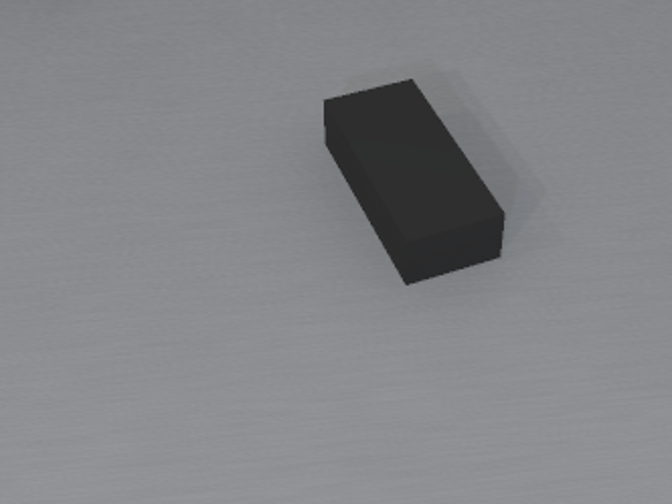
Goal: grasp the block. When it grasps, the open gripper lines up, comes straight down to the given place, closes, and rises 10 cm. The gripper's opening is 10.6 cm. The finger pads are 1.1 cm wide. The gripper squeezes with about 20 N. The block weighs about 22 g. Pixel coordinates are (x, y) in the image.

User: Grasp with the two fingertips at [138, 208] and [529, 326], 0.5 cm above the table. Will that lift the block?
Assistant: No
